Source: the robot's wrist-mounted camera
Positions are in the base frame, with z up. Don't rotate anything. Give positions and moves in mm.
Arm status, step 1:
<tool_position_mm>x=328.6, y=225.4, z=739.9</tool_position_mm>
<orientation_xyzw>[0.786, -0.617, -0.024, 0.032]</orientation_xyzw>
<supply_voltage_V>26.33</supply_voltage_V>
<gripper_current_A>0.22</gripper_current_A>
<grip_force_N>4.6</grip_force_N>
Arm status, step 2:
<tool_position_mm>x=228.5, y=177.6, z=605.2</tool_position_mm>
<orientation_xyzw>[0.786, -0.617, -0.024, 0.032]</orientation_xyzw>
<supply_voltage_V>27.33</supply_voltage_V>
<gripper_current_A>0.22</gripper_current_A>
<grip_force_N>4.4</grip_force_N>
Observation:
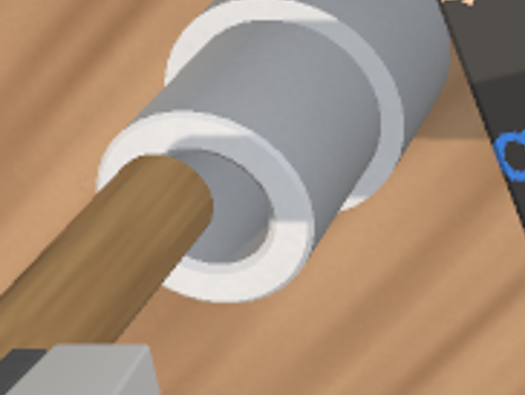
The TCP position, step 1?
x=328.6, y=225.4, z=739.9

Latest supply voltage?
27.33 V
